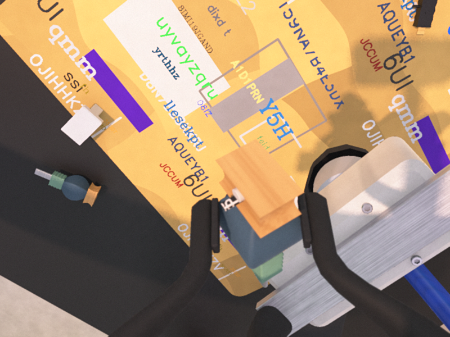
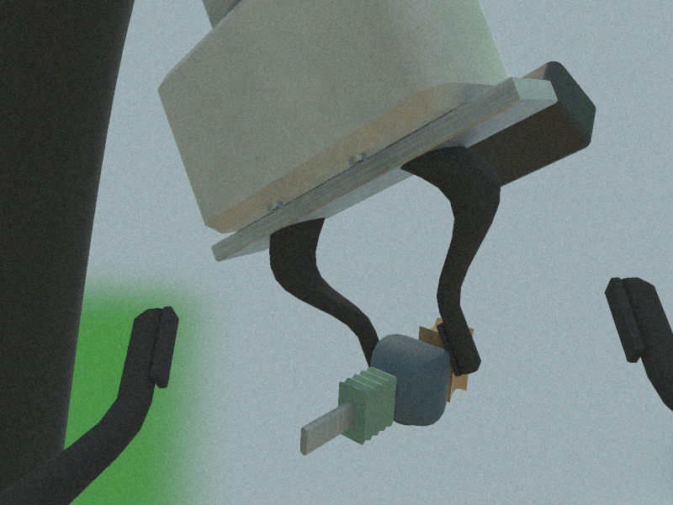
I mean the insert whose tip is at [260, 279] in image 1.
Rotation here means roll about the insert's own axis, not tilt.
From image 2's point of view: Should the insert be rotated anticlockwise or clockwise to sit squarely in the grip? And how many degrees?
30° anticlockwise
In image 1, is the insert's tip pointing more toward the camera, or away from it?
away
